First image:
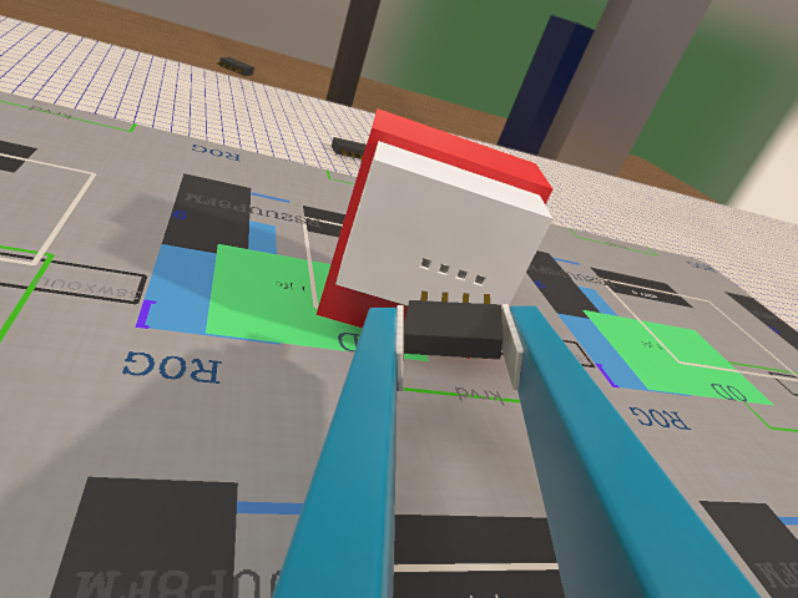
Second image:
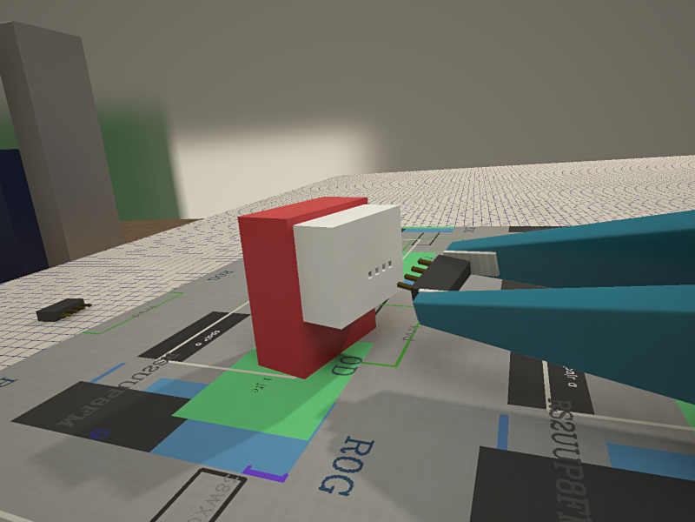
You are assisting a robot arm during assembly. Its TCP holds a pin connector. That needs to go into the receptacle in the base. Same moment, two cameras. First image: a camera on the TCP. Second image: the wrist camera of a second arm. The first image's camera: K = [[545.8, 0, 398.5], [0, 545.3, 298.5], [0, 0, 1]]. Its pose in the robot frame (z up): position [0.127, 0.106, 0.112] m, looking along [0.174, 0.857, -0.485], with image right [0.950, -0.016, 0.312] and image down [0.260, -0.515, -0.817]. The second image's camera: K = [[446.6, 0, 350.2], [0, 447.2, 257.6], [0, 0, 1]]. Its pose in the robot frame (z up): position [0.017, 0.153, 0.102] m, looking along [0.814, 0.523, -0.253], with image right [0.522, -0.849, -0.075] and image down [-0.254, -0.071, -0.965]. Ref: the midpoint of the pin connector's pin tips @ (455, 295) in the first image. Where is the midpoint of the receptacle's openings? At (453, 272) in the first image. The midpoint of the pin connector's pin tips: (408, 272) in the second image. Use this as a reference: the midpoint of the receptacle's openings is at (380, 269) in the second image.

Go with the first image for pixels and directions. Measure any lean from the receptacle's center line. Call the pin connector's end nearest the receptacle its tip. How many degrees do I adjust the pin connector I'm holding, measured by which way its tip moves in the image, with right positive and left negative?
-6°
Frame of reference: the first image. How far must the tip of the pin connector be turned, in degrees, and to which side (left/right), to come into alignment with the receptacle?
6 degrees, left
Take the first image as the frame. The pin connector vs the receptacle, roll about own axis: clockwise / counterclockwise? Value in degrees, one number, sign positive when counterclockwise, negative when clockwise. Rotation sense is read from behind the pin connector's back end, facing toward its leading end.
20
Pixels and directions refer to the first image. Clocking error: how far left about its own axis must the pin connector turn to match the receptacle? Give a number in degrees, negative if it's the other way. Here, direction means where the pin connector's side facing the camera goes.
-20
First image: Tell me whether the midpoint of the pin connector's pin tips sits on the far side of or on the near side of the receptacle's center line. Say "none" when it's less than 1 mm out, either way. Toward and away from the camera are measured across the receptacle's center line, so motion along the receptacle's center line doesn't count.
none
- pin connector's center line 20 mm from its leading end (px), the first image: (451, 346)
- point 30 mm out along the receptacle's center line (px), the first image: (461, 335)
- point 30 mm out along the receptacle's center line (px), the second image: (454, 277)
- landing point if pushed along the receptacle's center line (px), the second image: (380, 269)
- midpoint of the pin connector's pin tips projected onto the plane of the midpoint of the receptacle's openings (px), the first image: (452, 272)
